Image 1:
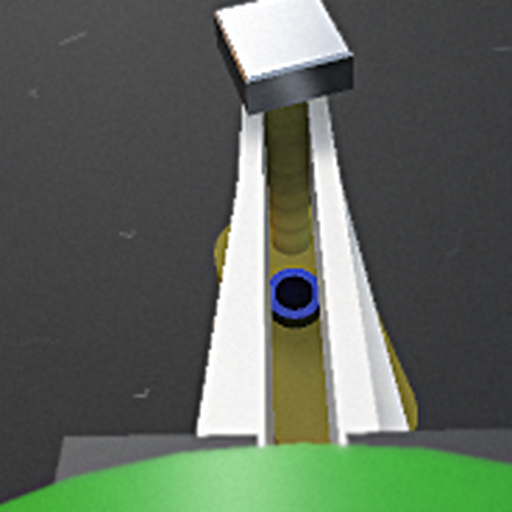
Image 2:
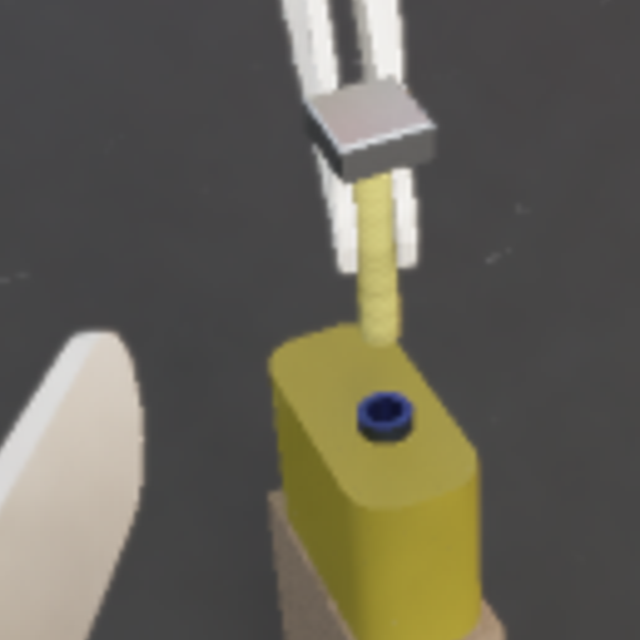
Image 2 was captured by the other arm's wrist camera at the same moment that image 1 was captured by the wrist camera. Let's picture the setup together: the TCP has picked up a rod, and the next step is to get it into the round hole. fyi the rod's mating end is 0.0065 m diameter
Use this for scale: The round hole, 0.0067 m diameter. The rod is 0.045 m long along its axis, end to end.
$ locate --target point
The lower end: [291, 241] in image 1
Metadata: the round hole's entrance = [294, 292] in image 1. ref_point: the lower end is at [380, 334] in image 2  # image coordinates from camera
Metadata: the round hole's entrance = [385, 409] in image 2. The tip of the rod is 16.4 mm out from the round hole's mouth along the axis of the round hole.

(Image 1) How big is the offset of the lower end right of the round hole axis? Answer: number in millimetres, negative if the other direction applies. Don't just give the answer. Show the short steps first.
Lower end at [291, 241], round hole at [294, 292]
Gap along the axis ≈ 16.4 mm
Pushed straight in, it lands at [294, 292]
Its miss has a component of 0.1 px left
Scale that way ≈ 5.82 px/mm
Offset = 0.1 / 5.82 = 0.0 mm
Final answer: 0.0
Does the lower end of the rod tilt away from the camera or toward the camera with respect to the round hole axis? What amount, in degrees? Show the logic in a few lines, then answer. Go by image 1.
If it were straight, the rod would be seen about 32° from end-on
It's seen about 38° from end-on
Its back end leans 38 - 32 = 6° away from the camera, so its lower end points toward the camera
Final answer: Toward, 6°
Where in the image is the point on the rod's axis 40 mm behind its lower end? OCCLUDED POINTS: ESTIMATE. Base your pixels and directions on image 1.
[282, 59]
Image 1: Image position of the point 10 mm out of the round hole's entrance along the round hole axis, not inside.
[292, 262]
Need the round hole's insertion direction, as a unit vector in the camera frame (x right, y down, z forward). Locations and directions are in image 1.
[0.12, 0.65, 0.76]
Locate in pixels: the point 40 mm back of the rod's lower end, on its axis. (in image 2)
[369, 138]
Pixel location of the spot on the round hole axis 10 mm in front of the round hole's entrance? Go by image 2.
[382, 364]
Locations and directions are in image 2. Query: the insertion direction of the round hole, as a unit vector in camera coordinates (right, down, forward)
[0.03, 0.81, 0.59]
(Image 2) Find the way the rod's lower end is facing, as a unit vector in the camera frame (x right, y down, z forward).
[0.02, 0.74, 0.67]
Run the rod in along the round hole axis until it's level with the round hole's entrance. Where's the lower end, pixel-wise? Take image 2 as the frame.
[385, 409]
